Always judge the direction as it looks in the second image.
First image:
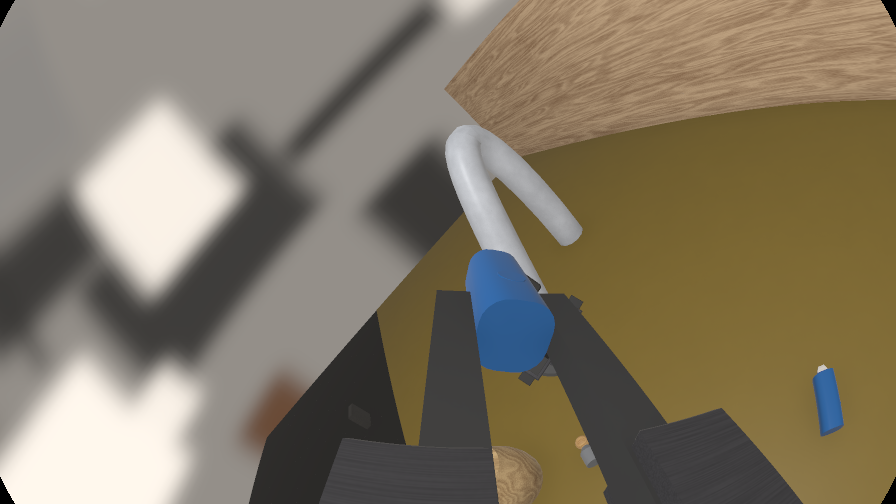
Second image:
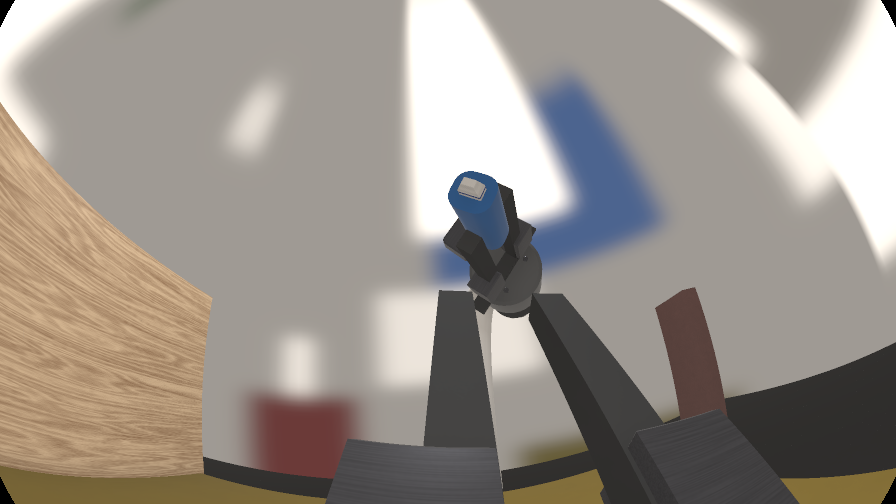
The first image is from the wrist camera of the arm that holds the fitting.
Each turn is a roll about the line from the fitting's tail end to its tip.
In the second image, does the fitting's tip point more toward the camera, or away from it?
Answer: Toward

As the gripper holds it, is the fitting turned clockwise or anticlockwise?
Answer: Anticlockwise

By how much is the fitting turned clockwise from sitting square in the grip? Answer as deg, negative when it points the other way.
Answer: -8
